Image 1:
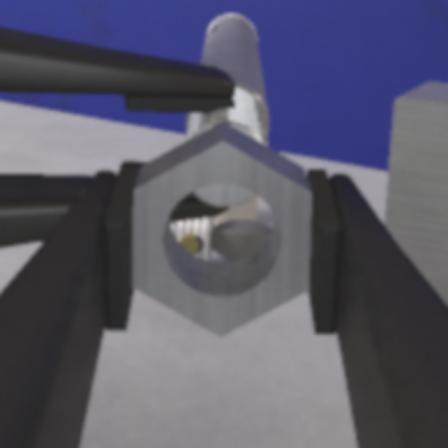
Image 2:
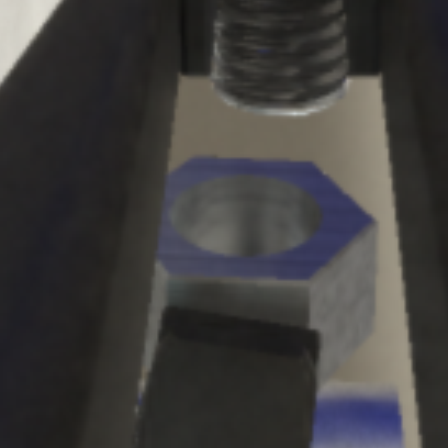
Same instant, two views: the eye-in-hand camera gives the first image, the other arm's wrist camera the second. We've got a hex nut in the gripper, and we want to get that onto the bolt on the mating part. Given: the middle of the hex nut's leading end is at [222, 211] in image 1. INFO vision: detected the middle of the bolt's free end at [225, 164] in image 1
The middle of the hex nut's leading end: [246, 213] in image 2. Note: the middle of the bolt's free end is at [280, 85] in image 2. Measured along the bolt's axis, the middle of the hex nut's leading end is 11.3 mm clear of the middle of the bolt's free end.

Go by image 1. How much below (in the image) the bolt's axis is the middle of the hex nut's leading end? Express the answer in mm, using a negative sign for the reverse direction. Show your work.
Leading end at [222, 211], bolt at [225, 164]
Gap along the axis ≈ 11.3 mm
Pushed straight on, it lands at [223, 185]
Its miss has a component of 20.8 px toward the bottom of the picture
Scale that way ≈ 7.48 px/mm
Offset = 20.8 / 7.48 = 2.8 mm
Final answer: 2.8
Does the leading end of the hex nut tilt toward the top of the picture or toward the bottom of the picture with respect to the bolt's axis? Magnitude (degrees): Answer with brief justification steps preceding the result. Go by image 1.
Leading end at [222, 211]
10 mm back along its center line: [221, 240]
If it were straight, that would be at [220, 238]
The difference has a component of 1.6 px toward the bottom of the picture
At about 8.89 px/mm, that's 1.6 / 8.89 = 0.2 mm
Its rear end leans asin(0.2 / 10) = 1° that way, so its leading end points toward the top of the picture
Final answer: Up, 1°
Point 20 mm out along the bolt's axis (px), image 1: [223, 210]
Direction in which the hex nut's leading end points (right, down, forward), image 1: [0.01, -0.14, 0.99]
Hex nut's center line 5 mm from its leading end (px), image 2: [244, 268]
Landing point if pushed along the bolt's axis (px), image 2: [246, 86]
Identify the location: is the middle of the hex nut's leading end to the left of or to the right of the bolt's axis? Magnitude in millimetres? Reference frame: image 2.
Left, 2.8 mm
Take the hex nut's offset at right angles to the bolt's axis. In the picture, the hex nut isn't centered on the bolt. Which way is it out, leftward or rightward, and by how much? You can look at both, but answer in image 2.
Leftward, 2.8 mm
